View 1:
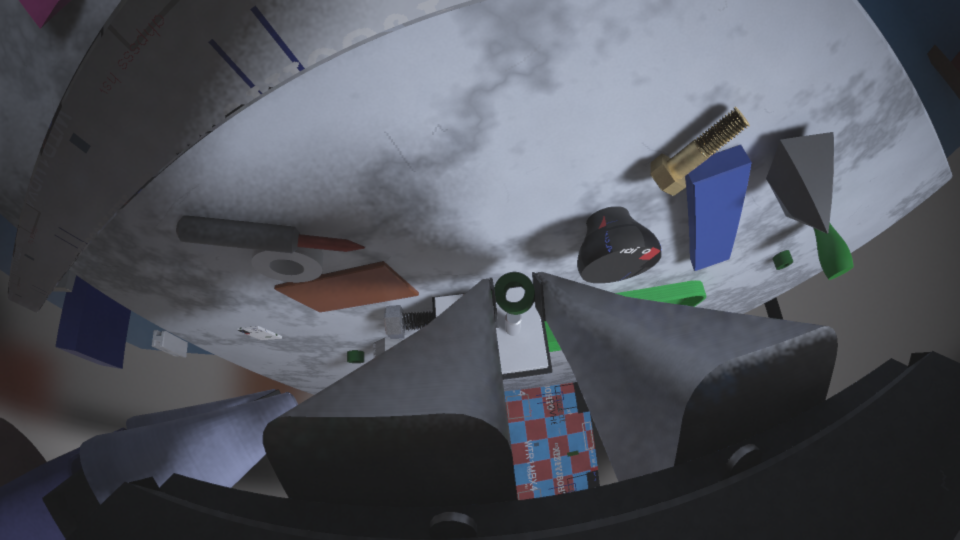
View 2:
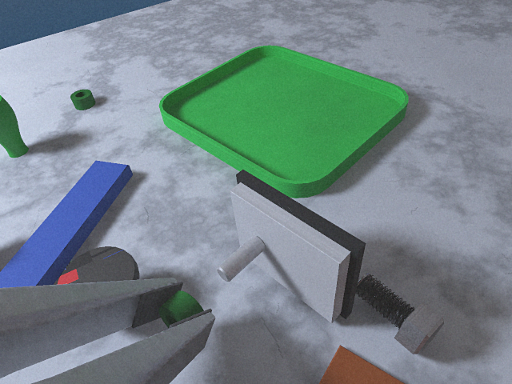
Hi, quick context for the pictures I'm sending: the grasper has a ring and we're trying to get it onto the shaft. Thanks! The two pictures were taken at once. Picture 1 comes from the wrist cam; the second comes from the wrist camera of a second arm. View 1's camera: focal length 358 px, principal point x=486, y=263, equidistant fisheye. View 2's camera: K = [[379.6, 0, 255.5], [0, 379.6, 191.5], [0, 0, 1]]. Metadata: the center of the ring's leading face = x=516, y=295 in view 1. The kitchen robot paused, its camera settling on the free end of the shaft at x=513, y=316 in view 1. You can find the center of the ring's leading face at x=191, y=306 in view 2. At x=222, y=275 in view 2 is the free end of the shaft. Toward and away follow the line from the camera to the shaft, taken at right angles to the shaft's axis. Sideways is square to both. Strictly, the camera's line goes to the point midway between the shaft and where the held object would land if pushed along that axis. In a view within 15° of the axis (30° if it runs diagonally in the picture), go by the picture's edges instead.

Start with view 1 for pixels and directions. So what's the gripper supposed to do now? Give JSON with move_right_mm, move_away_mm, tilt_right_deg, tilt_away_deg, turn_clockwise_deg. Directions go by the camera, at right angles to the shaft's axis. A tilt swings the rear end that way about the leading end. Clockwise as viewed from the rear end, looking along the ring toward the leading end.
{"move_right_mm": -0.4, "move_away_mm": -4.8, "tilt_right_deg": 6, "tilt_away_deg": 10, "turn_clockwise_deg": 0}
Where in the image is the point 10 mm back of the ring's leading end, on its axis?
x=513, y=291
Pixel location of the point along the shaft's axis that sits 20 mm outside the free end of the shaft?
x=514, y=304
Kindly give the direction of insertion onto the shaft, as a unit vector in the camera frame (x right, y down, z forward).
[0.05, 0.42, 0.91]
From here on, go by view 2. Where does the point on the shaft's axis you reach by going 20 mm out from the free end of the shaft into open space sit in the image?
x=185, y=307
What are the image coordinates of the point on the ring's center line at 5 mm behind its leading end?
x=182, y=314
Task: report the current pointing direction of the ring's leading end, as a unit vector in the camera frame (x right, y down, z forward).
[0.59, -0.49, 0.64]
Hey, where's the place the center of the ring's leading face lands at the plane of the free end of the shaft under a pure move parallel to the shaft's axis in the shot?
x=221, y=279
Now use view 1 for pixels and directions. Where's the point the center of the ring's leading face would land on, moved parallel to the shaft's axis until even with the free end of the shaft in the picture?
x=515, y=307
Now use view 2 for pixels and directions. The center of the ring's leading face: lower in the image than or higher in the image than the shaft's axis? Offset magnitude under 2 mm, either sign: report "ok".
ok
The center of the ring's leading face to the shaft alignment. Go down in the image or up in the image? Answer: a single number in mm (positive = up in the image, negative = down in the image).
+1.1
